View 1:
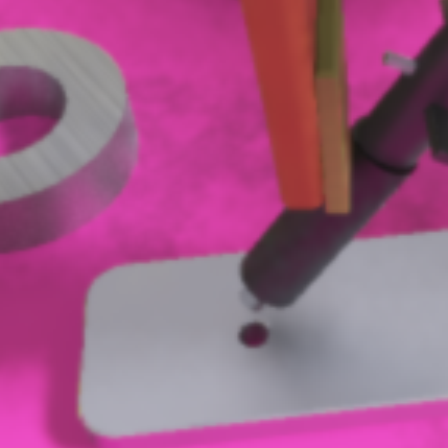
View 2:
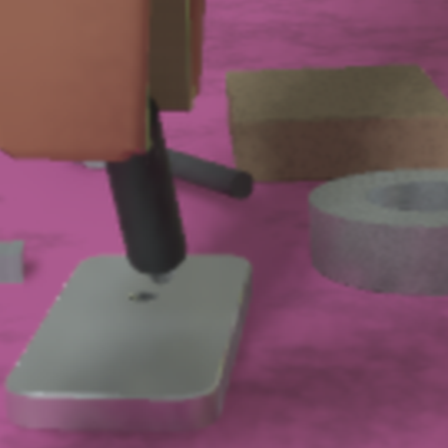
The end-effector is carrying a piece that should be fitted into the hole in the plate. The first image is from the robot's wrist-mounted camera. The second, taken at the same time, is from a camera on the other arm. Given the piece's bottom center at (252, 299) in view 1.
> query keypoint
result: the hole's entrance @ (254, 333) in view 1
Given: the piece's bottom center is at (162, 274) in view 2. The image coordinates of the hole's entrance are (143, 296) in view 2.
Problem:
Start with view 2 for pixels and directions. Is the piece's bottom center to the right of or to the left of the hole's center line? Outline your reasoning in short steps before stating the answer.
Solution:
Bottom at (162, 274), hole at (143, 296)
Gap along the axis ≈ 3.4 mm
Pushed straight in, it lands at (163, 297)
Its miss has a component of 20.0 px right
Scale that way ≈ 6.9 px/mm
Offset = 20.0 / 6.9 = 2.9 mm
=> Right
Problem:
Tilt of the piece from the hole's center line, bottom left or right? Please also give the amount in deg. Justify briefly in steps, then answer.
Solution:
Bottom at (162, 274)
20 mm back along its center line: (141, 180)
If it were straight, that would be at (155, 139)
The difference has a component of 16.8 px left
At about 7.13 px/mm, that's 16.8 / 7.13 = 2.4 mm
Its upper end leans asin(2.4 / 20) = 7° that way, so its bottom points right
=> Right, 7°
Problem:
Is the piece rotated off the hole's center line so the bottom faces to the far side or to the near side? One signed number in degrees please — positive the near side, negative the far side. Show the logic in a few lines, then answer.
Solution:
If it were straight, the piece would be seen about 74° from end-on
It's seen about 41° from end-on
Its upper end leans 74 - 41 = 33° to the near side, so its bottom points to the far side
=> -33
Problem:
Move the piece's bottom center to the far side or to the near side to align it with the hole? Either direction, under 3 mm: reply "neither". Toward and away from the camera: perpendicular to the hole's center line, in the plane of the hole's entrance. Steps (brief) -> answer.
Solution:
View 2: bottom at (162, 274), hole at (143, 296)
View 1: bottom at (252, 299), hole at (254, 333)
Let g be the gap along the axis, d the offset away from view 2's camera, and s the offset to the right in view 2
s ≈ 2.9 mm
In view 2 it looks 3.1 mm out along the axis: 0.96 g + 0.29 d = 3.1
In view 1 it looks 0.6 mm across the axis (right is positive): -1.0 d - 0.04 s = 0.6
Solving: g = 3.4 mm, d = -0.7 mm
=> neither
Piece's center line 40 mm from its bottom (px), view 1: (421, 104)
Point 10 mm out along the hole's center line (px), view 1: (245, 286)
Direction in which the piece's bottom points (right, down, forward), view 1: [-0.52, 0.60, 0.60]
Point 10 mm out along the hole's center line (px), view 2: (140, 229)
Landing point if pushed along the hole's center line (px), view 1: (255, 315)
